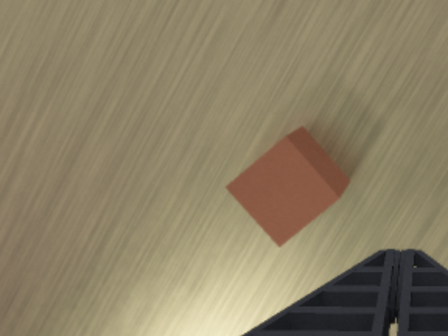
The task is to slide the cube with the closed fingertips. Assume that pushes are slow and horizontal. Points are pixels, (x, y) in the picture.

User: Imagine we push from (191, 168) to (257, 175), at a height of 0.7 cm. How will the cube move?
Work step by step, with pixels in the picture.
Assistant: In the picture, it goes mostly right.
The center of mass is at (291, 184). Projected to the push's height, it's at (296, 179).
The push's line passes through the center of mass.
Pushing right, through the center of mass, slides it with almost no turn.
Answer: It slides along with almost no turn.
